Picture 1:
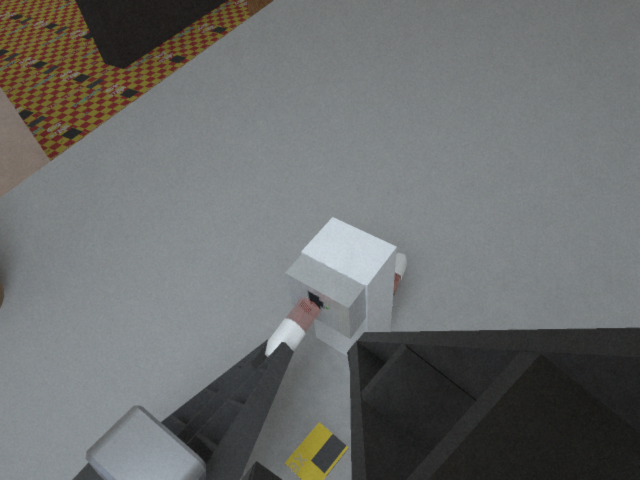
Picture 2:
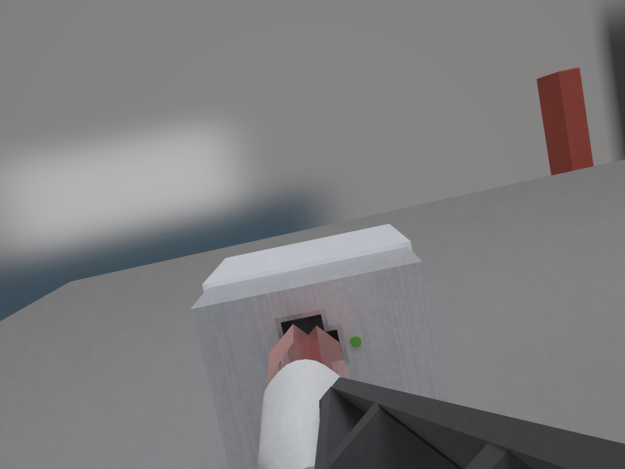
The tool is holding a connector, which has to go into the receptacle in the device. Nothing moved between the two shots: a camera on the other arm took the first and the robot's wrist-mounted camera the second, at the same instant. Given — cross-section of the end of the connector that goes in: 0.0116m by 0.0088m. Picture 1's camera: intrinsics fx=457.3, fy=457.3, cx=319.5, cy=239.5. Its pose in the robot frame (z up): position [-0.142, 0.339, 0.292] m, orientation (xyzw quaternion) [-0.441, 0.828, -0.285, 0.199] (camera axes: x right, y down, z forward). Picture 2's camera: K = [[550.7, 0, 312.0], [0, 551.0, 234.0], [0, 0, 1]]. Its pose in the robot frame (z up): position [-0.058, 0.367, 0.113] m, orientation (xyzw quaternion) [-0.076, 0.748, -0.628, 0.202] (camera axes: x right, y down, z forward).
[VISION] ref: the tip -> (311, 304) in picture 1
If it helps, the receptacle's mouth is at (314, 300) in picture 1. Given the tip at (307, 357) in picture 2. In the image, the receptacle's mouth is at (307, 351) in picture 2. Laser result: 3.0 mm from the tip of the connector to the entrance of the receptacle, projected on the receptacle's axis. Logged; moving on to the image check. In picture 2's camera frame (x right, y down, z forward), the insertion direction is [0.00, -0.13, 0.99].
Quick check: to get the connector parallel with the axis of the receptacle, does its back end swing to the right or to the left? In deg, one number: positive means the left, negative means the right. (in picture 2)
3

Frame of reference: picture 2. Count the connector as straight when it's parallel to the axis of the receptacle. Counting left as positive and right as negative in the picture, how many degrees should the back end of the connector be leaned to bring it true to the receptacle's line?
3°

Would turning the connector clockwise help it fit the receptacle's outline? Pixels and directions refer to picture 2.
Yes.

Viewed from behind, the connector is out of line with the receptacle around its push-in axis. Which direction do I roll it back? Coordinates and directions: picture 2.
Clockwise

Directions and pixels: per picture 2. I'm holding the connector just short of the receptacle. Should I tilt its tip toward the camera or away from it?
Away from the camera.
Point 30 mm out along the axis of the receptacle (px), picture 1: (280, 341)
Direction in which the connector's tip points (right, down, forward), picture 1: [0.55, -0.71, 0.44]
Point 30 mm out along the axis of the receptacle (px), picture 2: (306, 434)
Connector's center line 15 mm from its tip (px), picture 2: (311, 401)
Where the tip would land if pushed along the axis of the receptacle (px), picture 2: (307, 351)
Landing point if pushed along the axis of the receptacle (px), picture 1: (314, 300)
